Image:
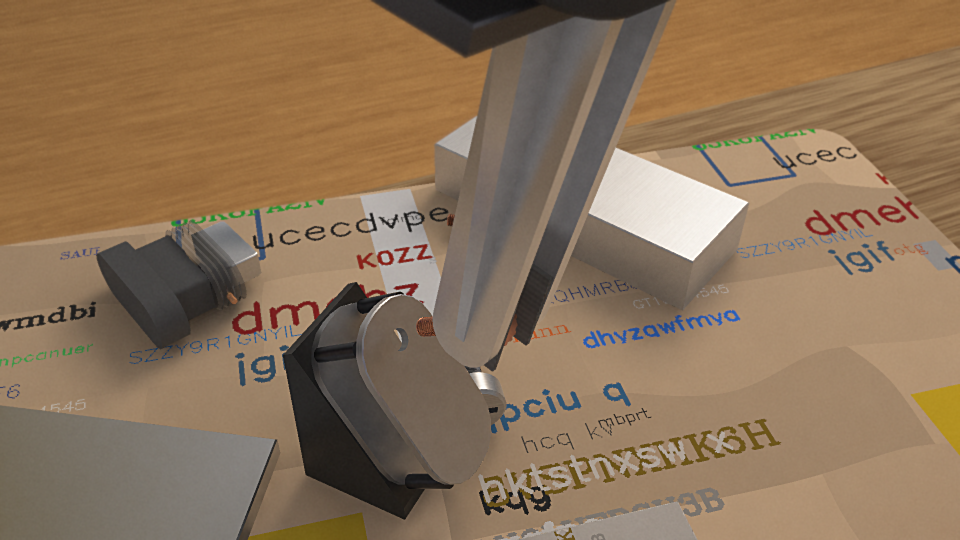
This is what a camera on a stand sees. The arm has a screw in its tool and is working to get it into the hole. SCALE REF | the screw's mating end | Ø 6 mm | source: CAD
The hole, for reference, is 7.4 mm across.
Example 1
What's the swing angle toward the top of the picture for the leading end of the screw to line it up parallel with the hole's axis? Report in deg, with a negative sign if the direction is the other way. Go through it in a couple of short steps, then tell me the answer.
Leading end at [423, 327]
10 mm back along its center line: [443, 325]
If it were straight, that would be at [447, 323]
The difference has a component of 1.6 px toward the bottom of the picture
At about 3.38 px/mm, that's 1.6 / 3.38 = 0.5 mm
Its back end leans asin(0.5 / 10) = 3° that way, so its leading end points toward the top of the picture
Answer: -3
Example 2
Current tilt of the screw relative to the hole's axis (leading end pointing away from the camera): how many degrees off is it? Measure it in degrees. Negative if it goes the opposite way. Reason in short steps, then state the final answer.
Leading end at [423, 327]
10 mm back along its center line: [443, 325]
If it were straight, that would be at [447, 323]
The difference has a component of 4.3 px nearer to the camera
At about 2.26 px/mm, that's 4.3 / 2.26 = 1.9 mm
Its back end leans asin(1.9 / 10) = 11° that way, so its leading end points further from the camera
Answer: 11
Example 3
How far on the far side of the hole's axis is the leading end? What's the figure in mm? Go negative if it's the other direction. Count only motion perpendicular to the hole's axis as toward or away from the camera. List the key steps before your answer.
Leading end at [423, 327], hole at [399, 339]
Gap along the axis ≈ 11.2 mm
Pushed straight in, it lands at [397, 331]
Its miss has a component of 1.3 px nearer to the camera
Scale that way ≈ 2.28 px/mm
Offset = 1.3 / 2.28 = 0.6 mm
Answer: -0.6
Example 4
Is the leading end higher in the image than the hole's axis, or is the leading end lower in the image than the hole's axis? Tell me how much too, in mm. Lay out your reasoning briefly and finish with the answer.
Leading end at [423, 327], hole at [399, 339]
Gap along the axis ≈ 11.2 mm
Pushed straight in, it lands at [397, 331]
Its miss has a component of 8.7 px toward the top of the picture
Scale that way ≈ 3.21 px/mm
Offset = 8.7 / 3.21 = 2.7 mm
Answer: Higher, 2.7 mm
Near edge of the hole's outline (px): [391, 340]
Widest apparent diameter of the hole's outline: 24 px
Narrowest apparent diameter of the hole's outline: 17 px
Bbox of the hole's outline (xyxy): [391, 327, 408, 351]
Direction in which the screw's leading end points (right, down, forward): [-0.63, 0.09, 0.77]
